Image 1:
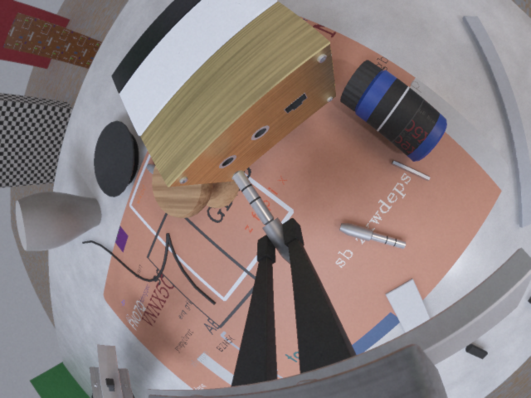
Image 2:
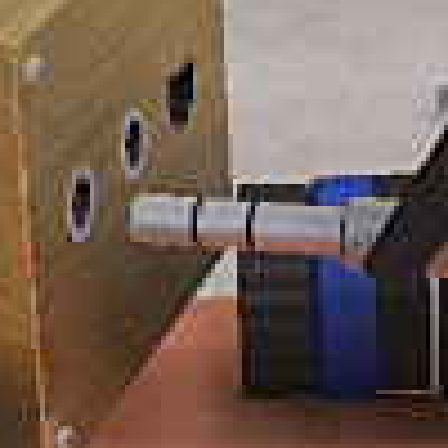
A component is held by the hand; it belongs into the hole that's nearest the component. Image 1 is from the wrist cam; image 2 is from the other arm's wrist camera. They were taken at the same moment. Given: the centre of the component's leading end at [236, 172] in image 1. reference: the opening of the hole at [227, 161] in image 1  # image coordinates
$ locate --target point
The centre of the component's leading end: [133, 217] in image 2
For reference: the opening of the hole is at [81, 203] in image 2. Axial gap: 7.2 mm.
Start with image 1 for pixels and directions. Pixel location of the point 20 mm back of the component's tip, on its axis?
[258, 205]
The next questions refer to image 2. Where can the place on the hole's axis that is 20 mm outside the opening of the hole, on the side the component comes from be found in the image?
[226, 212]
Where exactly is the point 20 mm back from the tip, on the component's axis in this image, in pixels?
[278, 227]
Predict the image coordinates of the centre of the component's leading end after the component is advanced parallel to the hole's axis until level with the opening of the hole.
[81, 213]
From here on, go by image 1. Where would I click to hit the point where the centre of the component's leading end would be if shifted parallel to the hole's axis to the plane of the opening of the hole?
[229, 162]
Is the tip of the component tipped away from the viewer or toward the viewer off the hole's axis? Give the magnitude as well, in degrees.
0.3° toward
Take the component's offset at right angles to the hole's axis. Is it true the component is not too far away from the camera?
No
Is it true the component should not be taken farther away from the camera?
Yes
